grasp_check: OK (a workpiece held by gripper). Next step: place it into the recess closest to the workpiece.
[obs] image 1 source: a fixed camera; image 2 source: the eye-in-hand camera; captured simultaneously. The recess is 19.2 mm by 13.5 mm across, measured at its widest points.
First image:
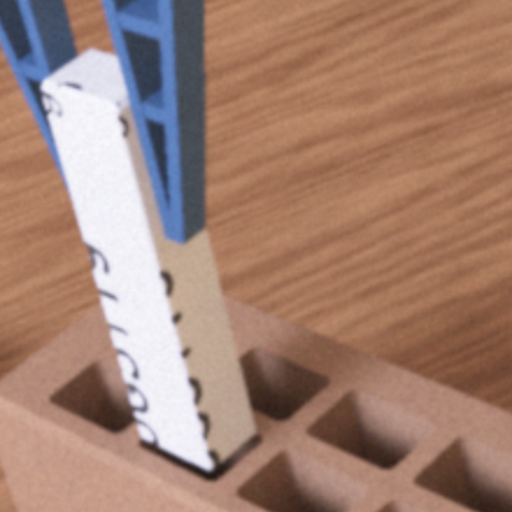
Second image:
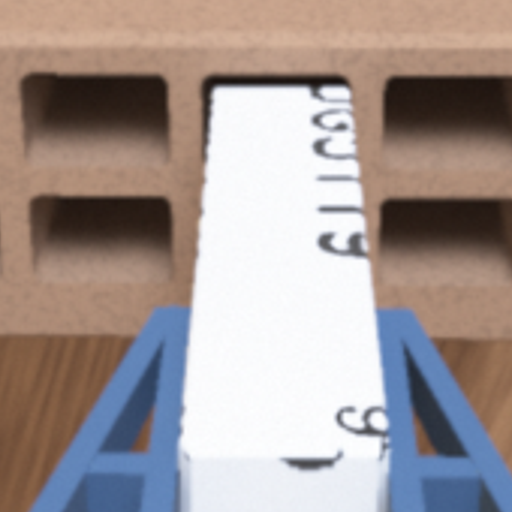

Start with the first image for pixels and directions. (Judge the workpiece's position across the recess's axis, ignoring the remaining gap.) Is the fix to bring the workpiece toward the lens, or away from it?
Toward the lens, 0.9 mm.
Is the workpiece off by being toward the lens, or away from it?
Away from the lens, 0.9 mm.
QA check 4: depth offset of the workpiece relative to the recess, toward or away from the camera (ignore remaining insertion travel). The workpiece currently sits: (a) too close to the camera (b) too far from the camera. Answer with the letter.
b
